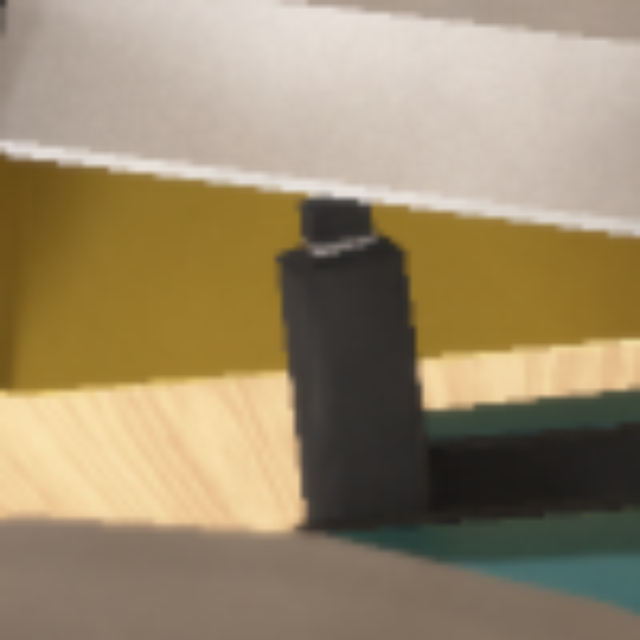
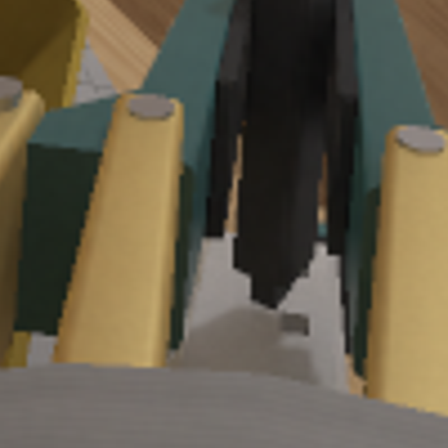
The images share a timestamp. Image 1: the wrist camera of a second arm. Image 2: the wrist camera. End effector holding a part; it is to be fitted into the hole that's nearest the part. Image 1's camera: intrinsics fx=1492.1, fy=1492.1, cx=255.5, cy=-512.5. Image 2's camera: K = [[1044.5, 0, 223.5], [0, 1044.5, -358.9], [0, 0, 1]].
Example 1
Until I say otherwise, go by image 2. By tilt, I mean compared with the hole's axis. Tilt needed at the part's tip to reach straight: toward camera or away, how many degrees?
Toward, 12°
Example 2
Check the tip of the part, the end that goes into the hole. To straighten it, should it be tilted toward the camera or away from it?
Toward the camera
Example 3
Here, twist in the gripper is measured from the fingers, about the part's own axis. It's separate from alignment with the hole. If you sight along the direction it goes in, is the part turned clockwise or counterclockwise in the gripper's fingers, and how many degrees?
Clockwise, 23 degrees
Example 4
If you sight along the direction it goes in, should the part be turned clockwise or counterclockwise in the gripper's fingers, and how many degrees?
Counterclockwise, 23 degrees
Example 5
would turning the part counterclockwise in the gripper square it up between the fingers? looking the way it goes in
yes
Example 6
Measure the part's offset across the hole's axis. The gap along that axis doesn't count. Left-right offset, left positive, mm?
3.5 mm
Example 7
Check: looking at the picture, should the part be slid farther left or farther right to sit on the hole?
Farther right
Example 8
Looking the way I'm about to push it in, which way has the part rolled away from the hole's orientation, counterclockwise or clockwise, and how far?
Clockwise, 23°.
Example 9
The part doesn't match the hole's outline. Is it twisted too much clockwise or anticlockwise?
clockwise
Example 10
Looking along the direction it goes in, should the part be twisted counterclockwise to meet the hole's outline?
Yes.
